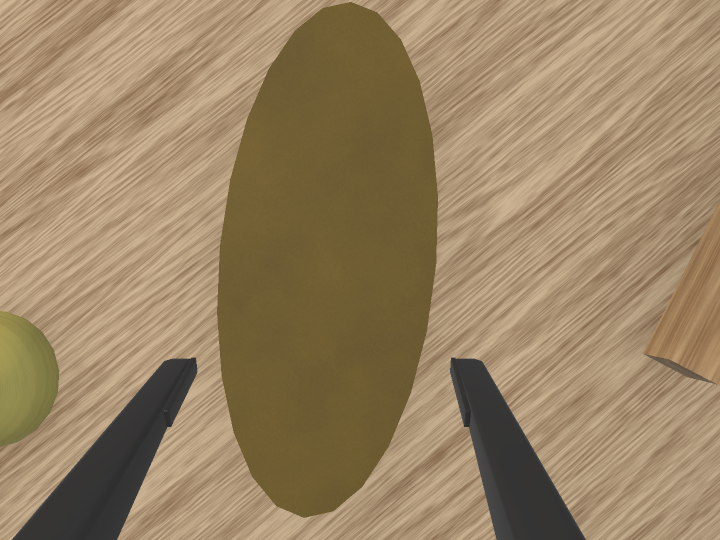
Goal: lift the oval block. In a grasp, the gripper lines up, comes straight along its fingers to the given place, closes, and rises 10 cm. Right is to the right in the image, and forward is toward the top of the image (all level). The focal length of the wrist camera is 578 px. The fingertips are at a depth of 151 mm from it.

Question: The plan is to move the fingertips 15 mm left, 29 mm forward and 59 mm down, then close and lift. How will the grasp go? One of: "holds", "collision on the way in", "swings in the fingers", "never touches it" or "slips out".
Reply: never touches it

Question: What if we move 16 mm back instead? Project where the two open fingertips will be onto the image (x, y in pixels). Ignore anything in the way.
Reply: (196, 426) and (450, 426)

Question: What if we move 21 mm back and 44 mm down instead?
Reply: (233, 410) and (430, 411)
